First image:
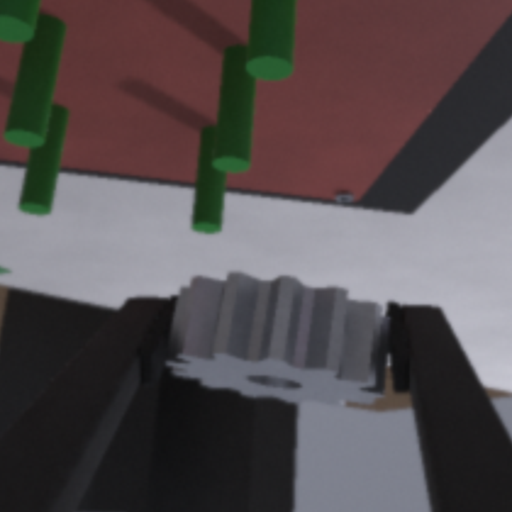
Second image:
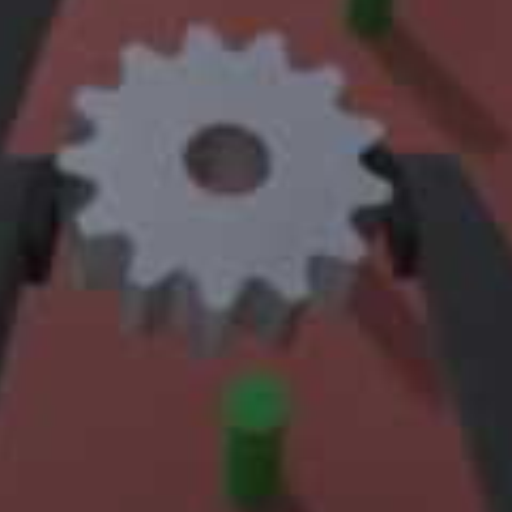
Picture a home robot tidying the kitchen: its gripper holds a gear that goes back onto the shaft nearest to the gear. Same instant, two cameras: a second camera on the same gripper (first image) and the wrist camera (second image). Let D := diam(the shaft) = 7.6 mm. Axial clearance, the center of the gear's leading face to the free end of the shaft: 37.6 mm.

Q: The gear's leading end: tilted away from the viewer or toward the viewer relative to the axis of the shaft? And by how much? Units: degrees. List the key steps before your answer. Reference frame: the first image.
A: If it were straight, the gear would be seen about 76° from end-on
It's seen about 75° from end-on
Its rear end leans 76 - 75 = 1° toward the viewer, so its leading end points away from the viewer
Answer: Away, 1 degree

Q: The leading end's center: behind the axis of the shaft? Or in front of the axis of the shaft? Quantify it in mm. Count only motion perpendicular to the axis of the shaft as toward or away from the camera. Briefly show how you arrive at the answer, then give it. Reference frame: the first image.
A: The first image: leading end at [285, 306], shaft at [269, 68]
The second image: leading end at [216, 217], shaft at [255, 402]
Let g be the gap along the axis, d the offset away from the first image's camera, and s the offset to the right in the first image
s ≈ 4.4 mm
In the first image it looks 33.6 mm out along the axis: 0.87 g + 0.5 d - 0.01 s = 33.6
In the second image it looks 17.5 mm out along the axis: 0.41 g + 0.91 d + 0.02 s = 17.5
Solving: g = 37.3 mm, d = 2.3 mm
Answer: Behind, 2.3 mm

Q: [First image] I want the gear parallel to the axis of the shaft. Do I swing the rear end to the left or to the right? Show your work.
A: Leading end at [285, 306]
10 mm back along its center line: [274, 378]
If it were straight, that would be at [281, 379]
The difference has a component of 7.6 px to the left
At about 7.29 px/mm, that's 7.6 / 7.29 = 1.0 mm
Its rear end leans asin(1.0 / 10) = 6° that way, so its leading end points to the right
Answer: Right

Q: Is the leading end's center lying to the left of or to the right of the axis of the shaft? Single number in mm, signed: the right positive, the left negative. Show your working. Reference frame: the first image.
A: Leading end at [285, 306], shaft at [269, 68]
Gap along the axis ≈ 37.6 mm
Pushed straight on, it lands at [296, 77]
Its miss has a component of 27.6 px to the right
Scale that way ≈ 6.21 px/mm
Offset = 27.6 / 6.21 = 4.4 mm
Answer: 4.4

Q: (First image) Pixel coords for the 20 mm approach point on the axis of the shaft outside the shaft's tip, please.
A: [261, 184]

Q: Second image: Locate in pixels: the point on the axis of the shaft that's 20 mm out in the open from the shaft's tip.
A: [258, 324]

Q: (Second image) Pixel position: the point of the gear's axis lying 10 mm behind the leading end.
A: [227, 162]

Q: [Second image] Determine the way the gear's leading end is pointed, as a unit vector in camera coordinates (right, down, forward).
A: [-0.12, 0.50, 0.86]

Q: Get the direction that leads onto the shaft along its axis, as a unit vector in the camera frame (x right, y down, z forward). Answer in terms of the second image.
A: [-0.01, 0.52, 0.85]

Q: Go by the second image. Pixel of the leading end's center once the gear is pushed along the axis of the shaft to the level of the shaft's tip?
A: [219, 382]

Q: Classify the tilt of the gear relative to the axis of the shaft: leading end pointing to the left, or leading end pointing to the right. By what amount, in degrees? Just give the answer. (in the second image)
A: Left, 6 degrees

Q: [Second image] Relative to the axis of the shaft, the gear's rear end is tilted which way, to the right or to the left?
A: Right
